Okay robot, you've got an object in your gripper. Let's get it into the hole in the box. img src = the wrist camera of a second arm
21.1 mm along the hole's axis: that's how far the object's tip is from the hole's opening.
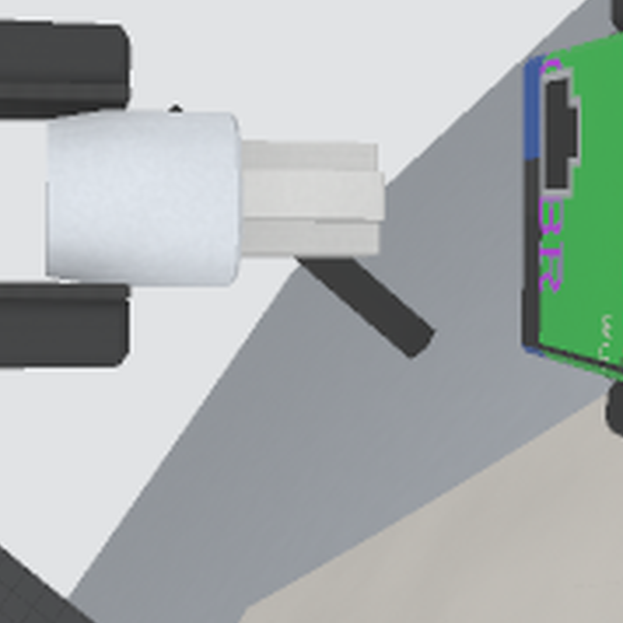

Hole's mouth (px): (556, 134)
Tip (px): (371, 201)
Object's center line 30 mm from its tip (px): (89, 198)
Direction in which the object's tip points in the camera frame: [0.99, 0.01, 0.17]
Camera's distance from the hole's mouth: 14.6 cm
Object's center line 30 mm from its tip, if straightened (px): (89, 198)
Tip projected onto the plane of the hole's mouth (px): (554, 203)
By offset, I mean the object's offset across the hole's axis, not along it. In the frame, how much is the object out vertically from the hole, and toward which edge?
7.7 mm, toward the bottom edge
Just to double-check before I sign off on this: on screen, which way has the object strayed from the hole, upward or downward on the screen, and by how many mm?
Downward, 7.7 mm
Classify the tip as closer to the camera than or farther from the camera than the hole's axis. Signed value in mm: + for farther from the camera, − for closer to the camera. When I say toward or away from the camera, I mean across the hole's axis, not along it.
0.3
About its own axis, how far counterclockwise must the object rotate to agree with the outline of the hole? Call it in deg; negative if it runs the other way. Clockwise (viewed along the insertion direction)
-6
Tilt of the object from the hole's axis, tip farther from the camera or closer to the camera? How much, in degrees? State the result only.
0°
